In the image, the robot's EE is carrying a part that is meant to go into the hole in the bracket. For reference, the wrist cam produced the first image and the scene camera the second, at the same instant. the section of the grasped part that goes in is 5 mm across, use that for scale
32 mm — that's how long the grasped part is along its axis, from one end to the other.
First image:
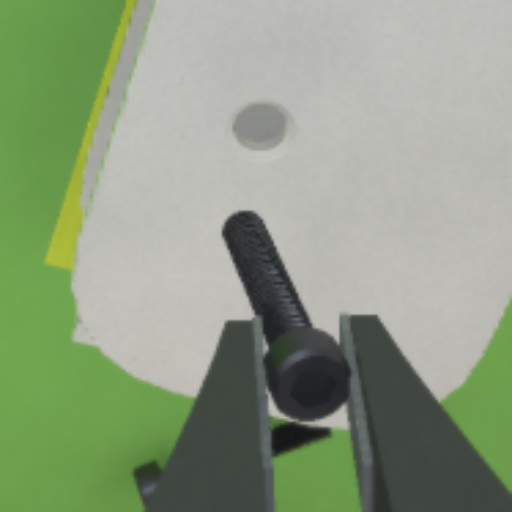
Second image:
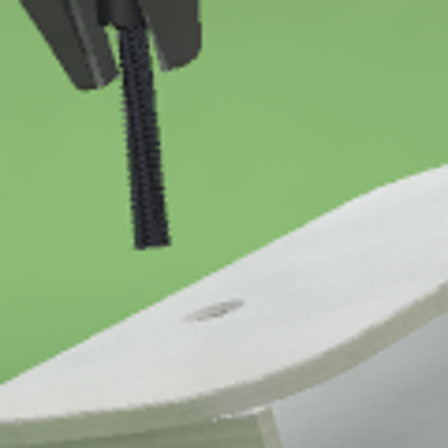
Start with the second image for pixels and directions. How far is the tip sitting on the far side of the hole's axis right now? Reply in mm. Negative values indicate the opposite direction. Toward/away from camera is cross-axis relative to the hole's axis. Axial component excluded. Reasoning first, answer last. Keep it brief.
The second image: tip at x=152, y=246, hole at x=212, y=311
The first image: tip at x=243, y=228, hole at x=260, y=131
Let g be the gap along the axis, d the offset away from the second image's camera, and s the offset to the right in the second image
s ≈ -4.8 mm
In the second image it looks 9.8 mm out along the axis: 0.98 g + 0.18 d = 9.8
In the first image it looks 10.6 mm out along the axis: 0.5 g - 0.83 d - 0.25 s = 10.6
Solving: g = 10.9 mm, d = -4.8 mm
So: -4.8
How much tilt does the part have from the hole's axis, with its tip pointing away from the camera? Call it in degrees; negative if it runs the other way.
-2
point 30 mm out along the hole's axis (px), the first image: x=278, y=283
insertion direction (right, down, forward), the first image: [0.01, -0.41, 0.91]
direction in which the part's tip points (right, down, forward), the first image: [-0.14, -0.30, 0.94]
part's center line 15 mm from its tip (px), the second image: x=140, y=126
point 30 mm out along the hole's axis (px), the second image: x=144, y=83
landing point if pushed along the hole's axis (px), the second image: x=177, y=329
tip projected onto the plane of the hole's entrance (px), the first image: x=238, y=178
